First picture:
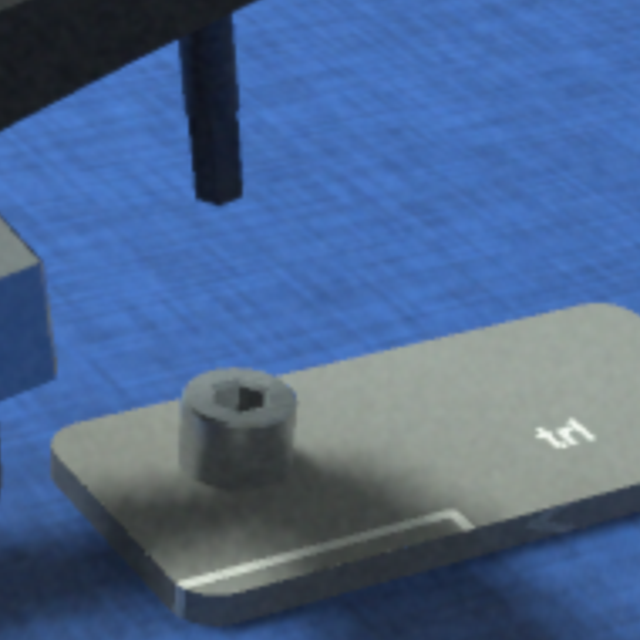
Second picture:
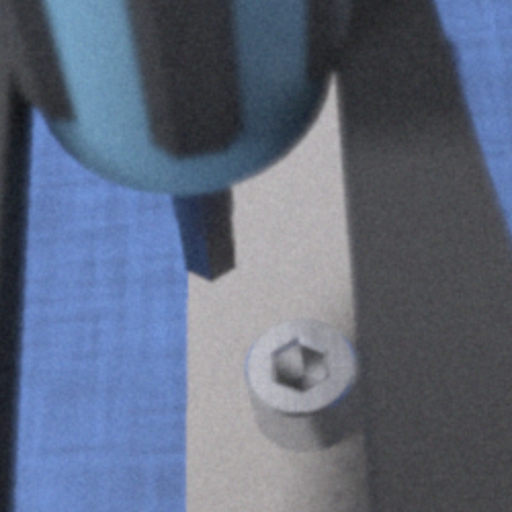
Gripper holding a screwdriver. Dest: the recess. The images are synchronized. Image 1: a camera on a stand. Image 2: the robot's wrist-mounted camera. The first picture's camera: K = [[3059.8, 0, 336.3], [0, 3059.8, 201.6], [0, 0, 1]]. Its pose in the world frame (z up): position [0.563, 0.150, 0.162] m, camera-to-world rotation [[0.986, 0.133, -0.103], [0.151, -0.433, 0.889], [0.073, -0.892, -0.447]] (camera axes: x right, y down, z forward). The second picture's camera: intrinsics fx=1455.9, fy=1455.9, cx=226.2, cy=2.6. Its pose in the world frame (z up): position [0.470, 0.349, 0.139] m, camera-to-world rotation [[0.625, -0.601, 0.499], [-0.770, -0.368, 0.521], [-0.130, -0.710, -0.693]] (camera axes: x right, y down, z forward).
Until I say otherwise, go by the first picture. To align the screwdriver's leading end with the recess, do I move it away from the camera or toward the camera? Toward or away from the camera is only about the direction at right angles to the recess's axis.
toward
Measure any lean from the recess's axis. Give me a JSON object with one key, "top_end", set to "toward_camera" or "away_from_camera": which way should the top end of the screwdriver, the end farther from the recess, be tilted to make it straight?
{"top_end": "away_from_camera"}
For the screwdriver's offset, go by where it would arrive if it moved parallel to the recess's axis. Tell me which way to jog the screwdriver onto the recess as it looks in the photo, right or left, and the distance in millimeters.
Right, 3.2 millimeters
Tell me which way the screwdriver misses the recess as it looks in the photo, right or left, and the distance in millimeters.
Left, 3.2 millimeters
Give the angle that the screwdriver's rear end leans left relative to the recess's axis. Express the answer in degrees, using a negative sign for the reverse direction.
+7.0
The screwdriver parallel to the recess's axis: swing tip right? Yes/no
no
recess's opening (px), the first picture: [239, 394]
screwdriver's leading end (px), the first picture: [219, 192]
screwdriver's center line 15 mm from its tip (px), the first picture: [208, 62]
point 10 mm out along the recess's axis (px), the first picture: [245, 305]
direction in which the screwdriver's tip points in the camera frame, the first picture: [0.05, 0.81, 0.58]
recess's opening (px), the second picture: [299, 364]
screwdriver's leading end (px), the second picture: [210, 257]
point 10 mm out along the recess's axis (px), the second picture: [290, 308]
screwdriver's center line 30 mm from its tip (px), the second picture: [186, 85]
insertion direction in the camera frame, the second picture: [0.13, 0.71, 0.69]
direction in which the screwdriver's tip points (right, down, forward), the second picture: [0.05, 0.57, 0.82]
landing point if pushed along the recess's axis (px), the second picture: [236, 368]
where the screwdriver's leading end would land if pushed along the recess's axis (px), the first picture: [208, 364]
